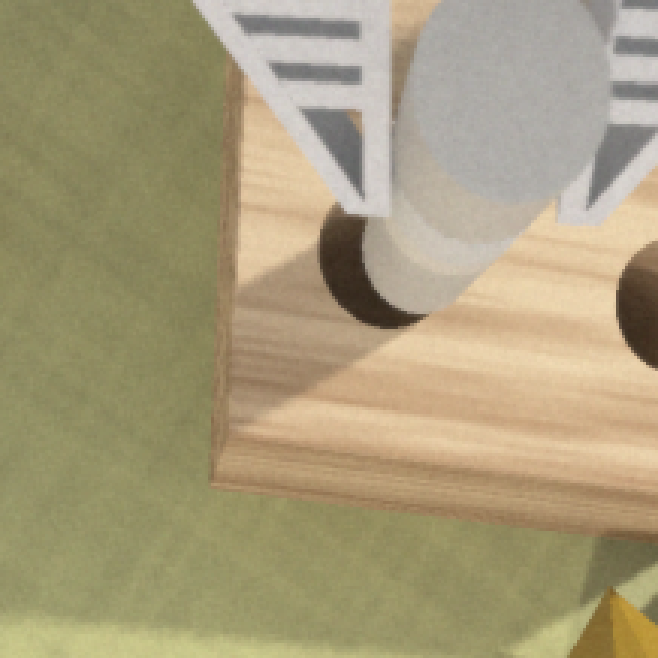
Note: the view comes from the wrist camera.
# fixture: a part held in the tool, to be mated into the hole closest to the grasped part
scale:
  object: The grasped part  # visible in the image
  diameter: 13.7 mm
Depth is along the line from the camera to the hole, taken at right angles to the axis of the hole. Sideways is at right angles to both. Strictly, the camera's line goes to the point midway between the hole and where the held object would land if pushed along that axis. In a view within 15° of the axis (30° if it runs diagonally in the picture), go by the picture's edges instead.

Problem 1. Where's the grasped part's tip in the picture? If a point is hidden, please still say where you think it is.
(418, 252)
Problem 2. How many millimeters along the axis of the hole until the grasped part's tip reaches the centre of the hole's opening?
4 mm
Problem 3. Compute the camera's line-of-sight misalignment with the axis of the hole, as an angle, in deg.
19.4
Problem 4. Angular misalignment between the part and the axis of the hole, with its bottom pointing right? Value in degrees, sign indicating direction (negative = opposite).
0.6
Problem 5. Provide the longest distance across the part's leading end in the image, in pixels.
114
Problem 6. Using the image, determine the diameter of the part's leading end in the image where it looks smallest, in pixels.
100
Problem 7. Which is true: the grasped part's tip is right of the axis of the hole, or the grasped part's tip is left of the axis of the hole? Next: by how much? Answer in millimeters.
3 mm right
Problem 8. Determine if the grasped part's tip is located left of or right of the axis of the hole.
right
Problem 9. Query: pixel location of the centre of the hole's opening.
(385, 256)
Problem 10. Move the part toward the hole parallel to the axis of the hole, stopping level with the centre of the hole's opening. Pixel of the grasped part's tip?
(411, 263)
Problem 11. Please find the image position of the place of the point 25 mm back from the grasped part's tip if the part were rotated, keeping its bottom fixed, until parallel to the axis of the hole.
(465, 177)
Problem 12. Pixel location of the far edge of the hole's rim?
(419, 198)
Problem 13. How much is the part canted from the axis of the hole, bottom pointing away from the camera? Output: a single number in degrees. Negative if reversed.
12.2
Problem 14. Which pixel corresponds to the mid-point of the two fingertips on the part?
(473, 190)
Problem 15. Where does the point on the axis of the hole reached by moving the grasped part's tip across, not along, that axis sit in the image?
(391, 245)
